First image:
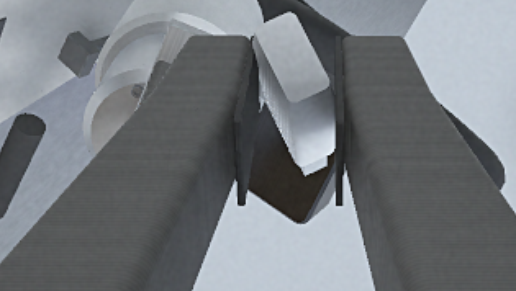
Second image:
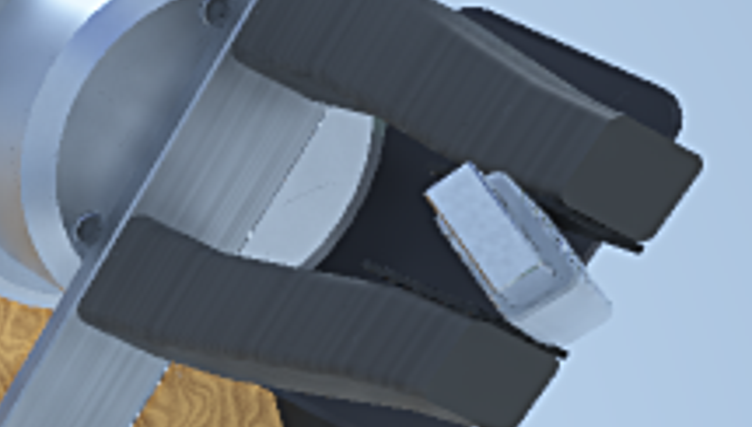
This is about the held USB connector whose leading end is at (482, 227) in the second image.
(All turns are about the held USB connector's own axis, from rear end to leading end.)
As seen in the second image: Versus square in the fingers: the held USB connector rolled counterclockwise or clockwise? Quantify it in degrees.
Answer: clockwise, 26°
